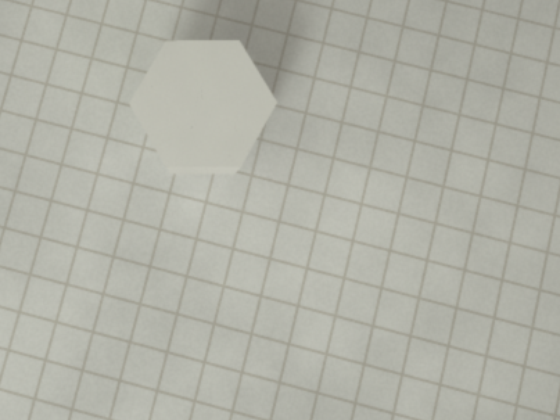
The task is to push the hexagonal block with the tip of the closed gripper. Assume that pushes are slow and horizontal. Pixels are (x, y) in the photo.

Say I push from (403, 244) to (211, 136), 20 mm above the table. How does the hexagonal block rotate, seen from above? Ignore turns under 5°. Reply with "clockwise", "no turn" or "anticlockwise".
clockwise
